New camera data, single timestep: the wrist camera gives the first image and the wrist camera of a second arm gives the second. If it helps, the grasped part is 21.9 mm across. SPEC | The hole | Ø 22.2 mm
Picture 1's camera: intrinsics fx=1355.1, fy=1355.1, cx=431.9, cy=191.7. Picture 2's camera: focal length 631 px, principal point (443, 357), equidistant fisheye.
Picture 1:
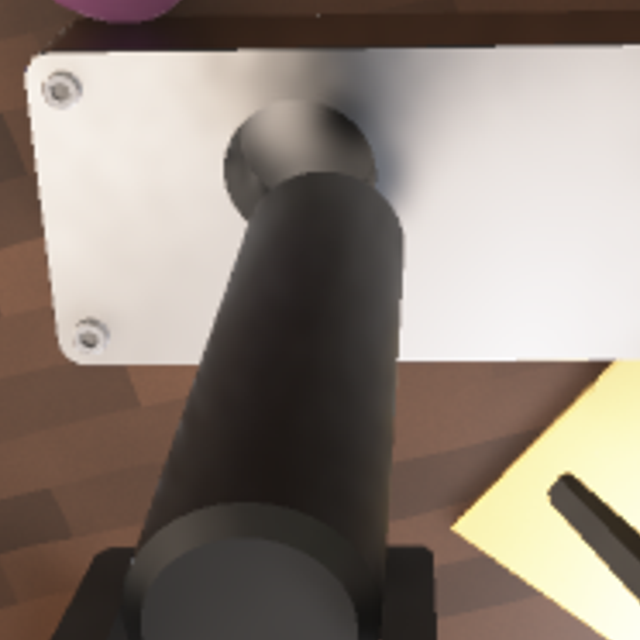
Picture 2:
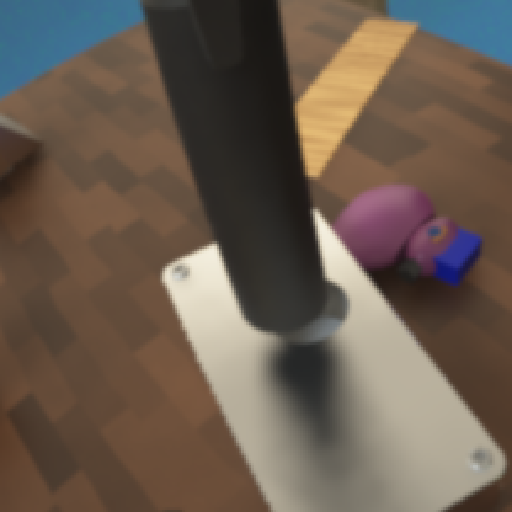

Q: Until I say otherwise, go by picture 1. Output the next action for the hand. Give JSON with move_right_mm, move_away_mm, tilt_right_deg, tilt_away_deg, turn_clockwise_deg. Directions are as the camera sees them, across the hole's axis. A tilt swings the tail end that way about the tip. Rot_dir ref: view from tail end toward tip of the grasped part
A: {"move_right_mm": -5.8, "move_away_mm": -4.7, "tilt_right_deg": 0, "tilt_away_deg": 0, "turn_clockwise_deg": 0}
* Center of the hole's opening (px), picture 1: (299, 173)
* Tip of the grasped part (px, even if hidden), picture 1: (326, 240)
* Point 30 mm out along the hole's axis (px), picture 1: (276, 256)
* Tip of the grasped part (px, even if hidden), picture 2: (285, 302)
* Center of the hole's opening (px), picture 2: (307, 308)
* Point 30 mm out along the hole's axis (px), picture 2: (286, 223)
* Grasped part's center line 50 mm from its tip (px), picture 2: (239, 129)
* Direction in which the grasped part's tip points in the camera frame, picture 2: [-0.01, 0.57, 0.82]
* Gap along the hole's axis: 10.9 mm
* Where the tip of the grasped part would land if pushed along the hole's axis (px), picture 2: (293, 330)
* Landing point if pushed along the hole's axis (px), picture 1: (332, 211)
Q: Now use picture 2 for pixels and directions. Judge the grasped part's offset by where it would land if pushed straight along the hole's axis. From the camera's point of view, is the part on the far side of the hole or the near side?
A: The near side
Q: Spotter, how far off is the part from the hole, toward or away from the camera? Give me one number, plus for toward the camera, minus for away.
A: +5.7 mm
